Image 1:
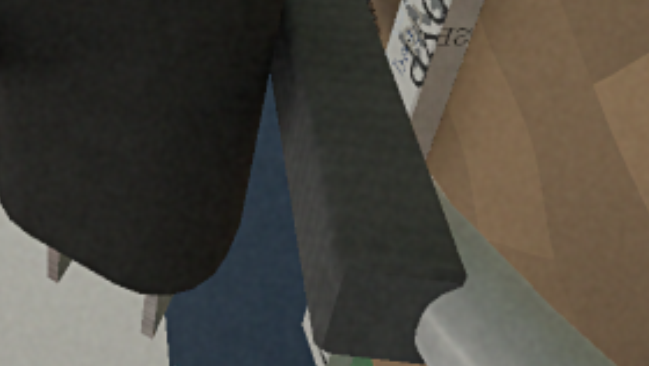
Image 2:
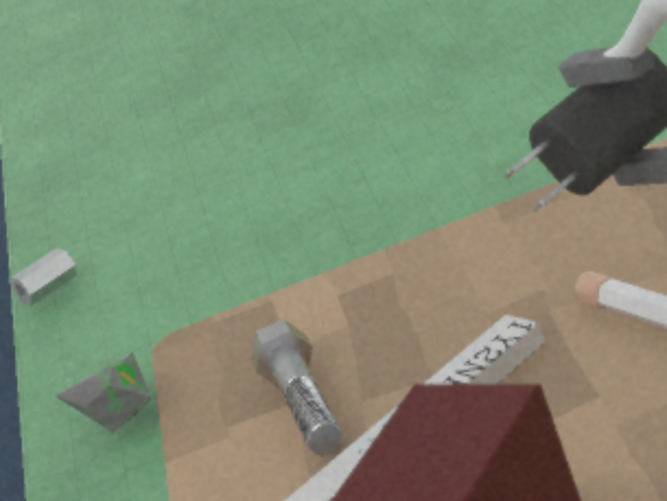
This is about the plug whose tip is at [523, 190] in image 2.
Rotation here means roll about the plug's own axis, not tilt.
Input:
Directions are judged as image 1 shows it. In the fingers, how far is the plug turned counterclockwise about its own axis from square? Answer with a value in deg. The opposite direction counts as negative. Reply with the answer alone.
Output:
-24
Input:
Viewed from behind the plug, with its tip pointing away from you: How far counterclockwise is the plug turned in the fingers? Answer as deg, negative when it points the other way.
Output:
-24
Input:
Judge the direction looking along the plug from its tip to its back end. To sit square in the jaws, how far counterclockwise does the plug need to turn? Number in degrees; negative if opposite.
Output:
-24
